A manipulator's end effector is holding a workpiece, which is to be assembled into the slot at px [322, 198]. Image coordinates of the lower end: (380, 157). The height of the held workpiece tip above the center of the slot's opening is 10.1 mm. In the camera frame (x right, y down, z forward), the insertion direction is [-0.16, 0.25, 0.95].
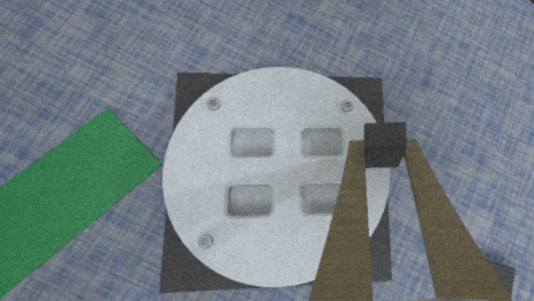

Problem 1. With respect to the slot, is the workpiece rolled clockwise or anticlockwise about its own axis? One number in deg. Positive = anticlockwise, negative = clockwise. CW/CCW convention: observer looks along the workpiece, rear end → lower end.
-1
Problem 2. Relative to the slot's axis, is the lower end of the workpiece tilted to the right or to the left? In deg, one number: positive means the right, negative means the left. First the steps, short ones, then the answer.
Lower end at (380, 157)
30 mm back along its center line: (384, 141)
If it were straight, that would be at (393, 142)
The difference has a component of 9.6 px to the left
At about 2.25 px/mm, that's 9.6 / 2.25 = 4.3 mm
Its rear end leans asin(4.3 / 30) = 8° that way, so its lower end points to the right
Answer: 8
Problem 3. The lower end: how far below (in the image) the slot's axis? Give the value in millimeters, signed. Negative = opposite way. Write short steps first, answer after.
Lower end at (380, 157), slot at (322, 198)
Gap along the axis ≈ 10.1 mm
Pushed straight in, it lands at (377, 161)
Its miss has a component of 38.4 px toward the top of the picture
Scale that way ≈ 1.92 px/mm
Offset = 38.4 / 1.92 = 20.0 mm
Answer: -20.0
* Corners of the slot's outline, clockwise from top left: (301, 183), (343, 182), (343, 212), (301, 213)
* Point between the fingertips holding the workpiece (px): (382, 143)
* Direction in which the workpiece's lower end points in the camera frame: [-0.02, 0.26, 0.96]
